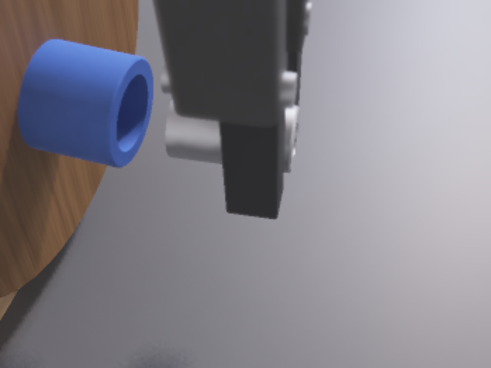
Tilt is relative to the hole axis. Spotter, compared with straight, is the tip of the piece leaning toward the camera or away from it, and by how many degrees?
Toward the camera, 2.6°
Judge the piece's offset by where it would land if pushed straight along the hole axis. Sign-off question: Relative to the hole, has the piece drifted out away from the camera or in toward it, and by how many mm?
Out away from the camera, 1.4 mm
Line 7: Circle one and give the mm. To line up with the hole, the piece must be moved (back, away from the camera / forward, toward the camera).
Forward, toward the camera, 1.4 mm
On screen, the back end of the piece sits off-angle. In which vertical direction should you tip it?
Down
